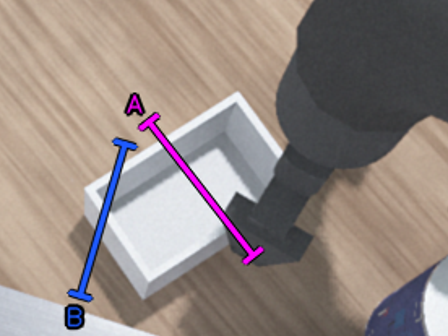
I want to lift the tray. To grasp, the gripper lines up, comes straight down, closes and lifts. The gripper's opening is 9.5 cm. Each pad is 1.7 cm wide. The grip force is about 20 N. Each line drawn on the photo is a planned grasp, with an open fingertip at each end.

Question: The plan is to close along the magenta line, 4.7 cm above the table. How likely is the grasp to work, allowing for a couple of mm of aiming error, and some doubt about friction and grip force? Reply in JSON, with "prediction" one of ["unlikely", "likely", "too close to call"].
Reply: {"prediction": "likely"}
